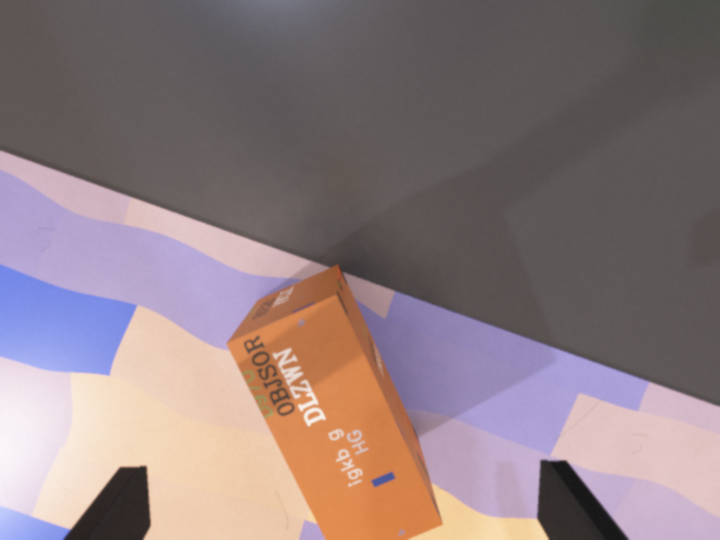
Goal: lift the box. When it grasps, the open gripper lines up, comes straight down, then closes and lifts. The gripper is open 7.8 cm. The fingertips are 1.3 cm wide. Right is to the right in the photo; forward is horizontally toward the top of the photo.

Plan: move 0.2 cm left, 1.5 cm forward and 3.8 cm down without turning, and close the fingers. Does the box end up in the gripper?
Yes.

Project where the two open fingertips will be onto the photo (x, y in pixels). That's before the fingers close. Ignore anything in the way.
(189, 359) and (483, 356)
